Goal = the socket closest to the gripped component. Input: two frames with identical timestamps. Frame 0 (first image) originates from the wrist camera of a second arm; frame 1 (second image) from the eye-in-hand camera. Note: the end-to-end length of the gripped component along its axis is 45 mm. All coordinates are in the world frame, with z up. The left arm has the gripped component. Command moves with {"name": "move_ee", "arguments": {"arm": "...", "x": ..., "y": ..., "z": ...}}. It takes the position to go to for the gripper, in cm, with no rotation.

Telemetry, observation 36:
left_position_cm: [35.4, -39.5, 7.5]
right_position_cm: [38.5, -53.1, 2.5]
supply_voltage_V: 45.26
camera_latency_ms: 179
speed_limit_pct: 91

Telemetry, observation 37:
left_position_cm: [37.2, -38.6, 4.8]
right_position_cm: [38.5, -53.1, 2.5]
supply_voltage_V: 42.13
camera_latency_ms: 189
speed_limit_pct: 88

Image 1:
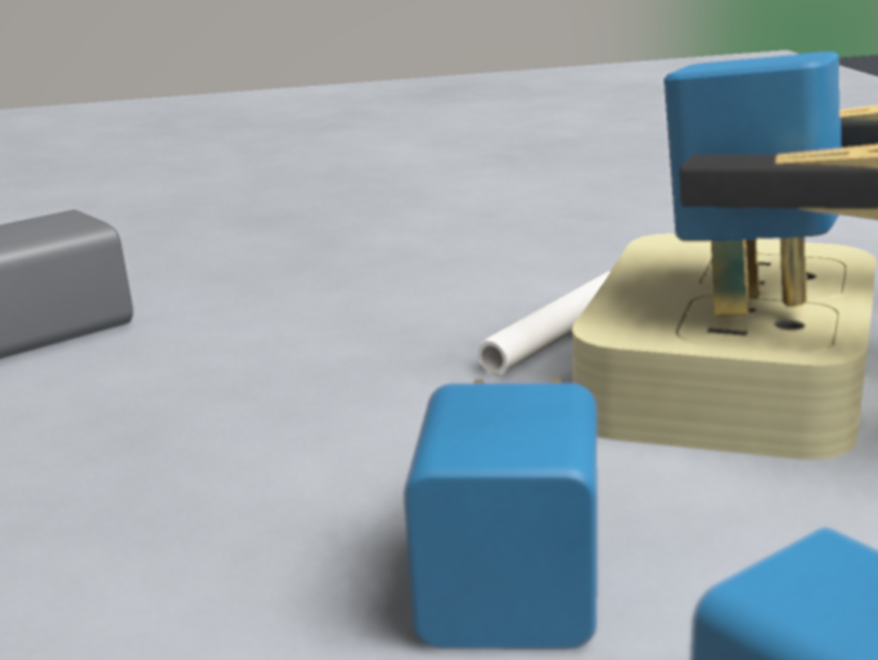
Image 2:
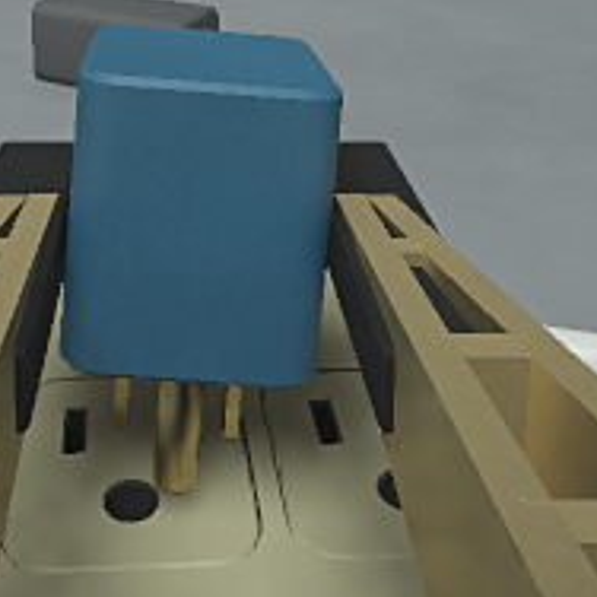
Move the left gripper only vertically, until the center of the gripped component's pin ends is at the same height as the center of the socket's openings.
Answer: {"name": "move_ee", "arguments": {"arm": "left", "x": 37.2, "y": -38.6, "z": 4.6}}
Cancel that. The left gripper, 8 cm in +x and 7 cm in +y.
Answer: {"name": "move_ee", "arguments": {"arm": "left", "x": 45.2, "y": -31.6, "z": 4.8}}
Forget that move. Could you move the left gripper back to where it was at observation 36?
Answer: {"name": "move_ee", "arguments": {"arm": "left", "x": 35.4, "y": -39.5, "z": 7.5}}
